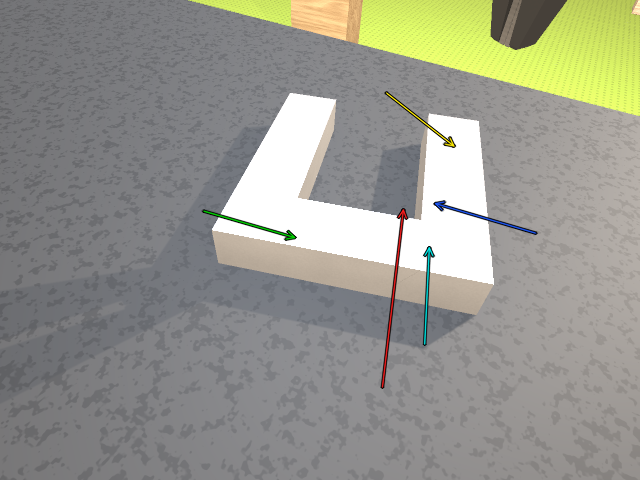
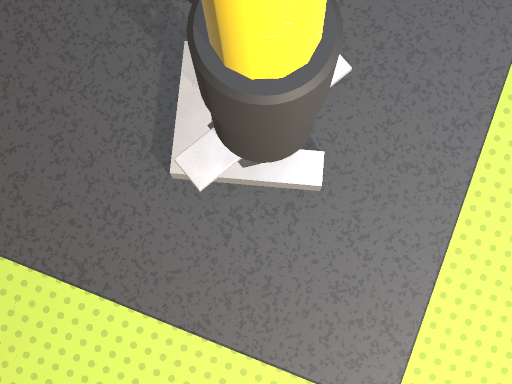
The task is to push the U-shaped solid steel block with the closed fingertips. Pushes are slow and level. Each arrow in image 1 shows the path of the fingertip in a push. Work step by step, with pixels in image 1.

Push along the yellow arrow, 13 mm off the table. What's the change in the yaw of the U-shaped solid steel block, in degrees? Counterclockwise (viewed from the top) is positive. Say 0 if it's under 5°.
Center of mass: [363, 193]
Path: [386, 92] to [453, 145]
Looking along the push, its line passes 66 mm left of the center of mass.
Pushing on the left turns it clockwise.
Answer: -16
